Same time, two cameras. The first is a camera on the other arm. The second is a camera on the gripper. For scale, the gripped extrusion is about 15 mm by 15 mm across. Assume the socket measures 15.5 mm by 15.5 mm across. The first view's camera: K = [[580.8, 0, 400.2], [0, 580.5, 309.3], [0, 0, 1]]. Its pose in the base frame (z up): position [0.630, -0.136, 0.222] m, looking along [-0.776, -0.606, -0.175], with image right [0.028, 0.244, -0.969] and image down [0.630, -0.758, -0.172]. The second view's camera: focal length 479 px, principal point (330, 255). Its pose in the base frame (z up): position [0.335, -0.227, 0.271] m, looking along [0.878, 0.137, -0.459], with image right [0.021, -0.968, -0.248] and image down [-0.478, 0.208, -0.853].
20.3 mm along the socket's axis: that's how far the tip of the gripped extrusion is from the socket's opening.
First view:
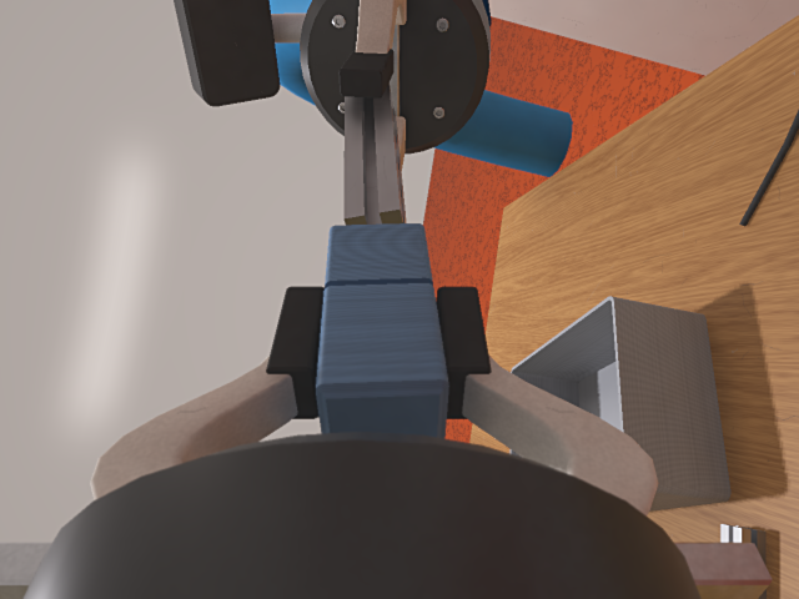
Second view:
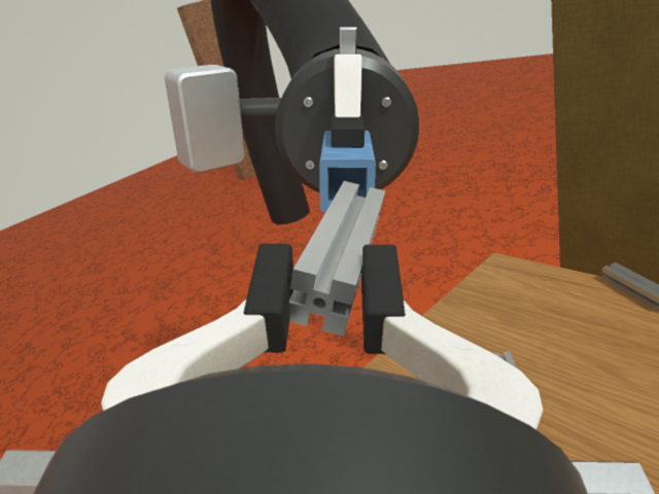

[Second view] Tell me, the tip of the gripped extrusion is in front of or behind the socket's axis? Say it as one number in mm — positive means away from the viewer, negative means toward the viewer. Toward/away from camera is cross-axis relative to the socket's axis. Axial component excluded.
+0.4
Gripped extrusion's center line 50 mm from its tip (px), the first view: (372, 131)
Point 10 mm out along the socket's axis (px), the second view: (347, 195)
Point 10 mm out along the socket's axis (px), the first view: (377, 241)
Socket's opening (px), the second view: (347, 186)
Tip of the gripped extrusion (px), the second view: (360, 205)
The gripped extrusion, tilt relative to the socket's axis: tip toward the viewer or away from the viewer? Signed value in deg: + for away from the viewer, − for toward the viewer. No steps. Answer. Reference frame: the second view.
+1
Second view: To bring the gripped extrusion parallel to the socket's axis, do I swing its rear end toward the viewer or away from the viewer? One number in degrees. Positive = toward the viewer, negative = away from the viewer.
-1
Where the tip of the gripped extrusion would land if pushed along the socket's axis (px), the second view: (358, 186)
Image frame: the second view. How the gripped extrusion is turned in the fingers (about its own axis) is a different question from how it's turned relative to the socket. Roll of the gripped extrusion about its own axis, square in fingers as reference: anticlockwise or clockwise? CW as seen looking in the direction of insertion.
Clockwise
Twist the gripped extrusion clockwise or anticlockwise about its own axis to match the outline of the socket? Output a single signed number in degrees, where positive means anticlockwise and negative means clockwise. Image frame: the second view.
+10
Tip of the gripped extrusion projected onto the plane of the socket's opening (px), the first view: (379, 279)
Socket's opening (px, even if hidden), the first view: (378, 263)
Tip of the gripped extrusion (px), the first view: (377, 235)
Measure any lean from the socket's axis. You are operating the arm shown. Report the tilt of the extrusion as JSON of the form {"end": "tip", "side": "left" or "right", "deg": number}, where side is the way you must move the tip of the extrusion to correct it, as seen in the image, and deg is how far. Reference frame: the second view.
{"end": "tip", "side": "left", "deg": 10}
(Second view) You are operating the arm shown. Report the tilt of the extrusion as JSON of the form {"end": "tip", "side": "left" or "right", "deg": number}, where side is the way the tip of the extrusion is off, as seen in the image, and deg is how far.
{"end": "tip", "side": "right", "deg": 10}
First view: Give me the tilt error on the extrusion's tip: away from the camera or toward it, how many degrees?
Away from the camera, 10°
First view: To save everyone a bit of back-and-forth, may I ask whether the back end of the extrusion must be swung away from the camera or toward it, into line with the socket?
Away
